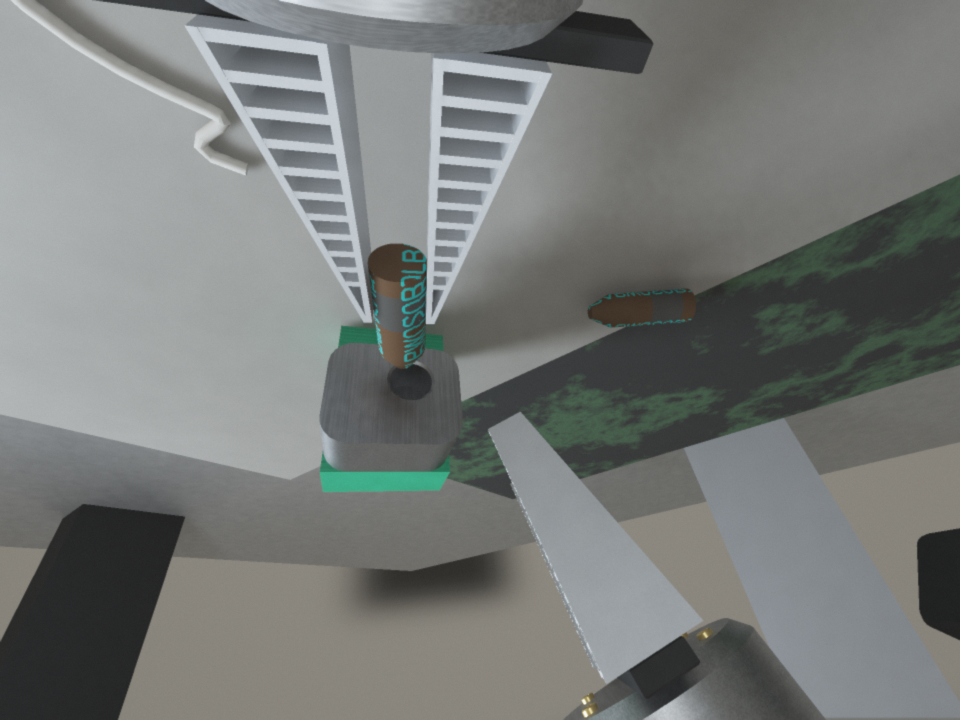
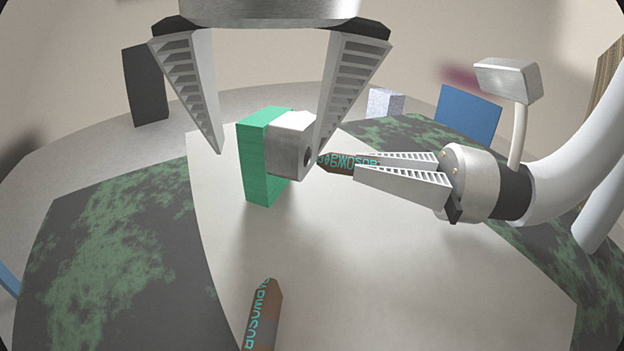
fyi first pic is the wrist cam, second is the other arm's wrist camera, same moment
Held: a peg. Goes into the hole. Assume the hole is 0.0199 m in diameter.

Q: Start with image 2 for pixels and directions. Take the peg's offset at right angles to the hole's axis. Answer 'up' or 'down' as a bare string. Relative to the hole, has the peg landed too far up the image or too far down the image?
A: down
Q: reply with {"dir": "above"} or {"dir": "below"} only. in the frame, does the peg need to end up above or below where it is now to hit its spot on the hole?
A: {"dir": "above"}
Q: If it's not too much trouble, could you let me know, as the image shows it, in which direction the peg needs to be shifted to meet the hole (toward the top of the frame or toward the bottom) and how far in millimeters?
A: Toward the top of the frame, 1 mm
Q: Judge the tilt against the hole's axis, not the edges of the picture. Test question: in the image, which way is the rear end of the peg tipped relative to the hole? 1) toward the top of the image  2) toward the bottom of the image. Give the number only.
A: 1
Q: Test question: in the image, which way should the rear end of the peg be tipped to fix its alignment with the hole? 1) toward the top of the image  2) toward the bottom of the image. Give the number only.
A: 2
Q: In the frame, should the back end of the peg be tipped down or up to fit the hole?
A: down
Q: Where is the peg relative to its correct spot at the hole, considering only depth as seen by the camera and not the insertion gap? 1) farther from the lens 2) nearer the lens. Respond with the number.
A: 1
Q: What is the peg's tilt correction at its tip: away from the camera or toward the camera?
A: The tip needs 6.7° away from the camera.
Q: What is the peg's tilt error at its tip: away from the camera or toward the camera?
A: The tip is off by 6.7° toward the camera.
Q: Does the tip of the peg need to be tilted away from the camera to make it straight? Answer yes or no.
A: yes
